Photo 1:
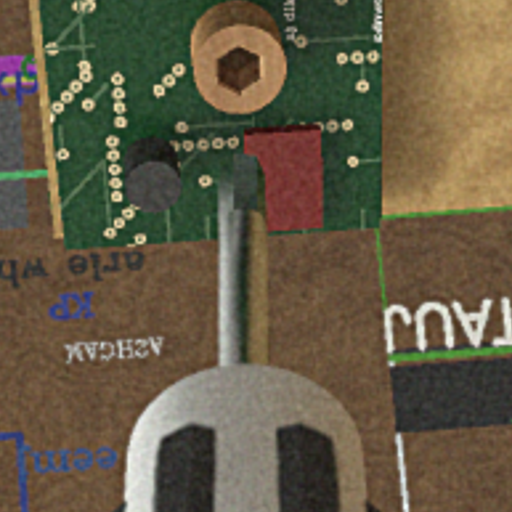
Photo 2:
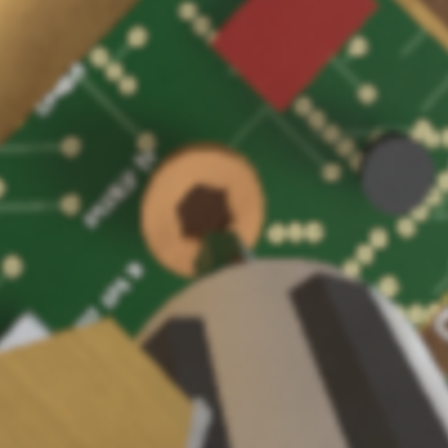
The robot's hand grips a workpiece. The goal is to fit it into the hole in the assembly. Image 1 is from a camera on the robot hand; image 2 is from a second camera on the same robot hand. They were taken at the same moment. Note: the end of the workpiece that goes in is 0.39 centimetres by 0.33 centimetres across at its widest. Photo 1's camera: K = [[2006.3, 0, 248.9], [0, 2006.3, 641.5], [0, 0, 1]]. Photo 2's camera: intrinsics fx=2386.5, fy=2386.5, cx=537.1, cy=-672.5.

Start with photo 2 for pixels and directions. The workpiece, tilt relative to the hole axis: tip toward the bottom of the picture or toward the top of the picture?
up
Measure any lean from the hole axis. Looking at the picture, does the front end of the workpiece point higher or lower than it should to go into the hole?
higher
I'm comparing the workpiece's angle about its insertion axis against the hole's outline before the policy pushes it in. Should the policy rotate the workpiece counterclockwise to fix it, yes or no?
No.
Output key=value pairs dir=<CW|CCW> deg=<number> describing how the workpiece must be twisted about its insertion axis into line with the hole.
dir=CW deg=20
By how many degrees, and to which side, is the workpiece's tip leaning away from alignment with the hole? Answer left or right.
3 degrees, left
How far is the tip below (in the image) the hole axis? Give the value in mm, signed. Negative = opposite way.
0.3
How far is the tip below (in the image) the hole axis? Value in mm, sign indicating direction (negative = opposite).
0.3
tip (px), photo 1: [242, 171]
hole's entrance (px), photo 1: [240, 70]
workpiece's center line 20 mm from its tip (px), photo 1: [243, 294]
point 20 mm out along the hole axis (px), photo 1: [258, 171]
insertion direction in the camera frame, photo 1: [-0.08, -0.64, 0.77]
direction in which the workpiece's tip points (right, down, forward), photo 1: [-0.01, -0.65, 0.76]
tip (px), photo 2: [222, 257]
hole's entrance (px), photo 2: [202, 213]
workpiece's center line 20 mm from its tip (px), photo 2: [242, 329]
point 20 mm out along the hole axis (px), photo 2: [199, 257]
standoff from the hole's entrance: 18.2 mm
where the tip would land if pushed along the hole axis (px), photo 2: [222, 217]
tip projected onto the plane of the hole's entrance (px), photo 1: [226, 78]
